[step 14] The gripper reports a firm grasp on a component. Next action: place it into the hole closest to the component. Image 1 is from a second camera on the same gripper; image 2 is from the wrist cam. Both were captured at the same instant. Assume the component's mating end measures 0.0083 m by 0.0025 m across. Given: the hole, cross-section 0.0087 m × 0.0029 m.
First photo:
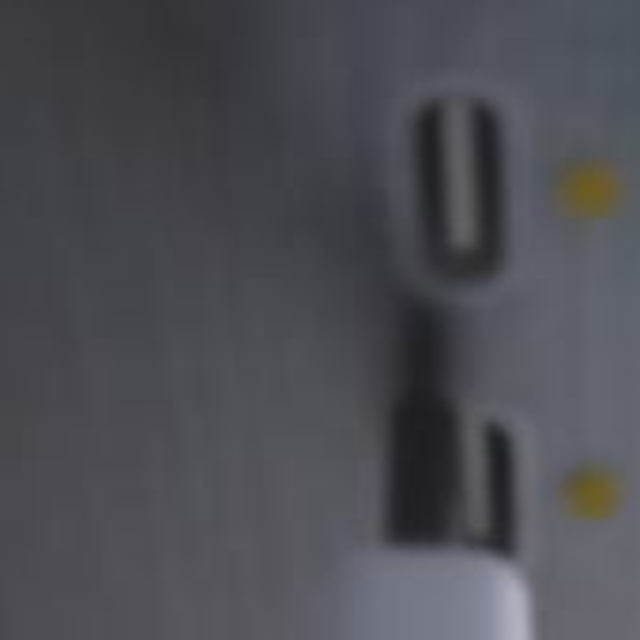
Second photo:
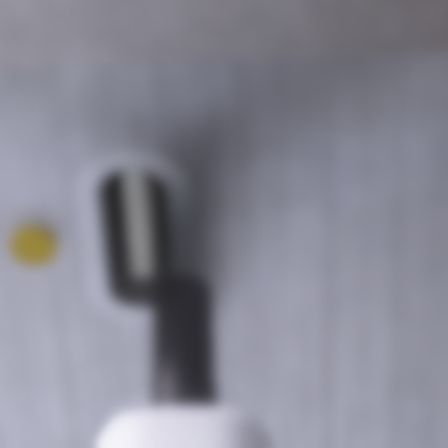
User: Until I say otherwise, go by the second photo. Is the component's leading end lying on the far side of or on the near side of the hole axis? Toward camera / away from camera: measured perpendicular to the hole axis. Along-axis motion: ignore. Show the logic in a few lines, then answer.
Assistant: The second photo: tip at [183, 335], hole at [137, 239]
The first photo: tip at [424, 466], hole at [476, 496]
Let g be the gap along the axis, d the offset away from the second photo's camera, and s the offset to the right in the second photo
s ≈ 2.0 mm
In the second photo it looks 3.8 mm out along the axis: 0.77 g + 0.64 d - 0.01 s = 3.8
In the first photo it looks -1.0 mm out along the axis: 0.79 g - 0.61 d - 0.03 s = -1.0
Solving: g = 1.8 mm, d = 3.8 mm
Final answer: Far side
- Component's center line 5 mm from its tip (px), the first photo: [422, 591]
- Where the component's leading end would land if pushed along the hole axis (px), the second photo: [183, 300]
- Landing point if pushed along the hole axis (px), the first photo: [424, 426]
